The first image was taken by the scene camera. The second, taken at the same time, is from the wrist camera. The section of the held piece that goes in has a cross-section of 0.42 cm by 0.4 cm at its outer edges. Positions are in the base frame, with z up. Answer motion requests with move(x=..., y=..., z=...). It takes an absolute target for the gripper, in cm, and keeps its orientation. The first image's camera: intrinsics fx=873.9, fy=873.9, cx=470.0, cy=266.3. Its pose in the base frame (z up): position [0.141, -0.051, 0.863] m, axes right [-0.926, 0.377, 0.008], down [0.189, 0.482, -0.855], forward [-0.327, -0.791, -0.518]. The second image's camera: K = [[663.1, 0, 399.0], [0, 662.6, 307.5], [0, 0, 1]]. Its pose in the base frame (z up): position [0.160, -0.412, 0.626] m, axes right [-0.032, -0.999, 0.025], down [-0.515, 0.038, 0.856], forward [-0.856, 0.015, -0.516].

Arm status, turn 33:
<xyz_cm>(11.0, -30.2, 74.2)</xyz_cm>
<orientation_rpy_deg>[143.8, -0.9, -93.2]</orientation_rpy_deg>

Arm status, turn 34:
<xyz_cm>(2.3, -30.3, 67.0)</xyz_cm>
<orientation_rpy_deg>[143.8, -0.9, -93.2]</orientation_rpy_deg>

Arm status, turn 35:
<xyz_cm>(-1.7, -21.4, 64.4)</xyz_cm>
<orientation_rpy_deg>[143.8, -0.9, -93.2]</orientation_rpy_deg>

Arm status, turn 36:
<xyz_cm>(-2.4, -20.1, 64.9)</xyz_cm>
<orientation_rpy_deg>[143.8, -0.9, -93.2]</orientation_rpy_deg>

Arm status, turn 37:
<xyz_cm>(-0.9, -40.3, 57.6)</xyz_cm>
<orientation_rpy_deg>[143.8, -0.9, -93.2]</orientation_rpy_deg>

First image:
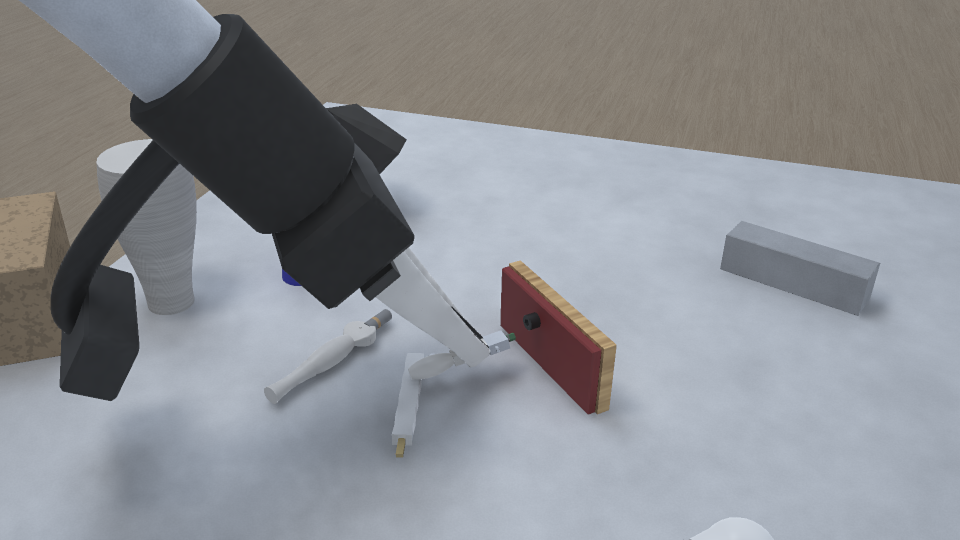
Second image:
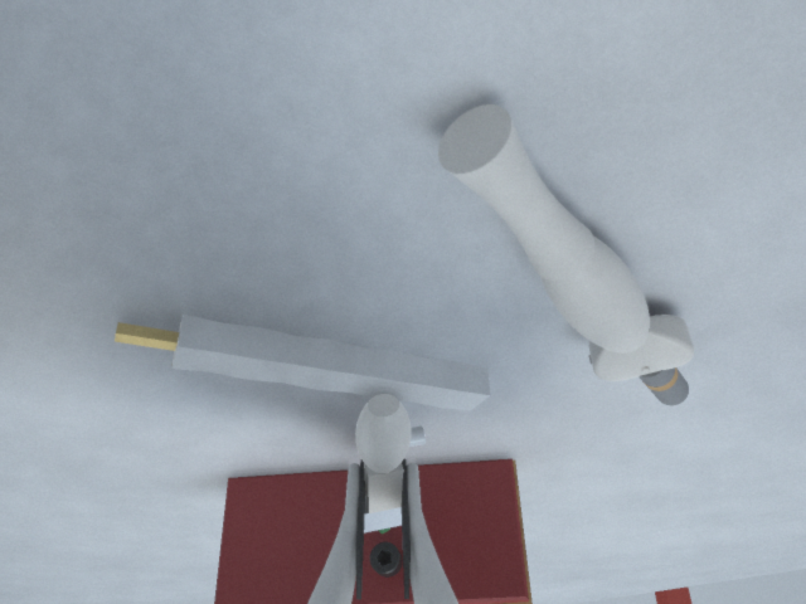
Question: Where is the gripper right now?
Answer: (-0.9, -40.3, 57.6)
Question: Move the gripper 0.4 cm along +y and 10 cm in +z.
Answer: move(x=-0.9, y=-39.9, z=67.6)
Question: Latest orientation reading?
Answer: [143.8, -0.9, -93.2]
